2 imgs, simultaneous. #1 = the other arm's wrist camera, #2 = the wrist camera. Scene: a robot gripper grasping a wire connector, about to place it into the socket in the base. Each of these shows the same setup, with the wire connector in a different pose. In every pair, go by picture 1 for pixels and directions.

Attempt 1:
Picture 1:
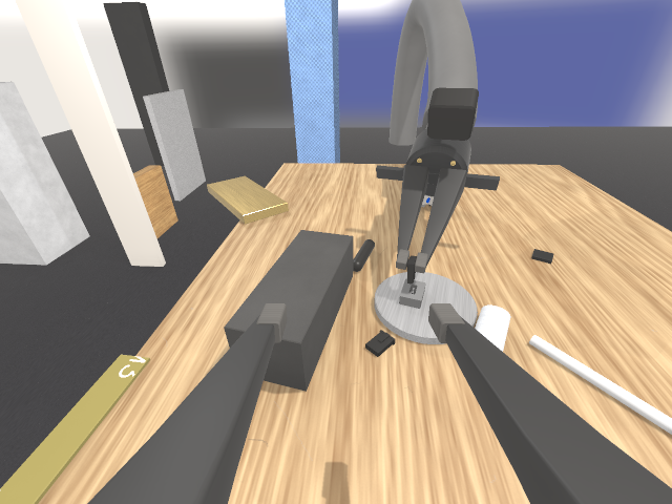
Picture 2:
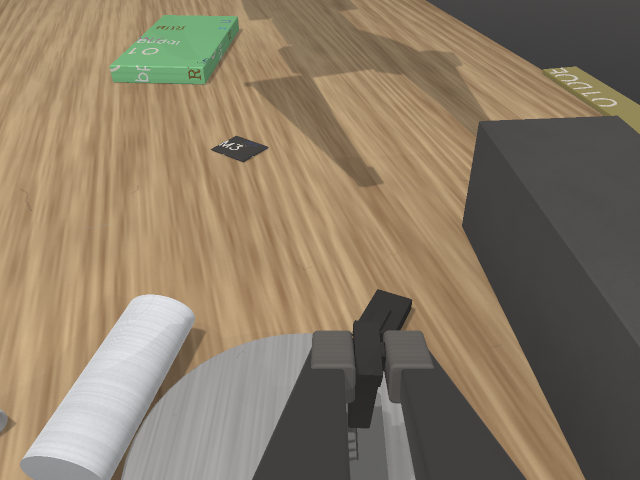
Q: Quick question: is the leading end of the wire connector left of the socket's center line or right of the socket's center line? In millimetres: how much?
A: left, 2.7 mm
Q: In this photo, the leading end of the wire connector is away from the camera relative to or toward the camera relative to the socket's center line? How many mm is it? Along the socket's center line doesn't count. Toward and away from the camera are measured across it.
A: toward, 0.9 mm
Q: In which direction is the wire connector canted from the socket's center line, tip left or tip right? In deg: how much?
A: right, 4°
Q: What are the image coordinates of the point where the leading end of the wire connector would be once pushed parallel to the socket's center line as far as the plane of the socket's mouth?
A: [410, 289]

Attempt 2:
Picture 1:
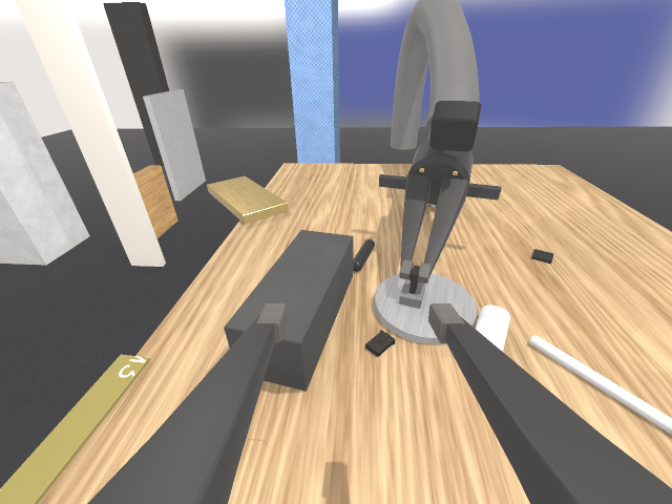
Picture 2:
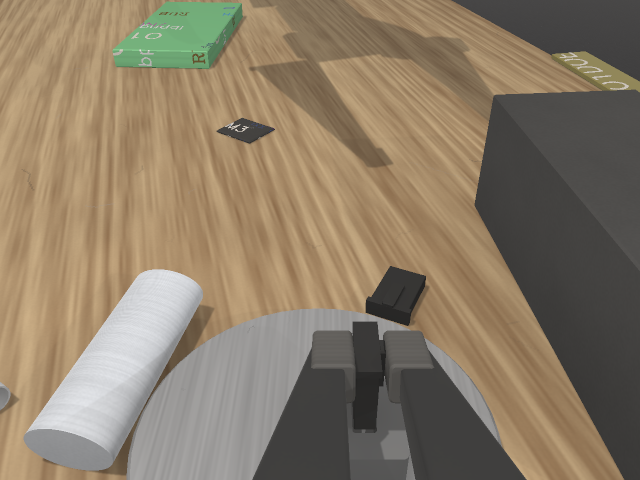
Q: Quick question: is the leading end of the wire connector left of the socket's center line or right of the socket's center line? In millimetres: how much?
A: 0.0 mm
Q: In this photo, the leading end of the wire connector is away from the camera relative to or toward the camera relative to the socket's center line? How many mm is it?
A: 0.0 mm
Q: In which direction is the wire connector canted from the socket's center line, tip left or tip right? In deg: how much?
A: 0°
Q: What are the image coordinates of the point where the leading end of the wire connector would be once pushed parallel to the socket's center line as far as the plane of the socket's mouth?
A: [413, 289]
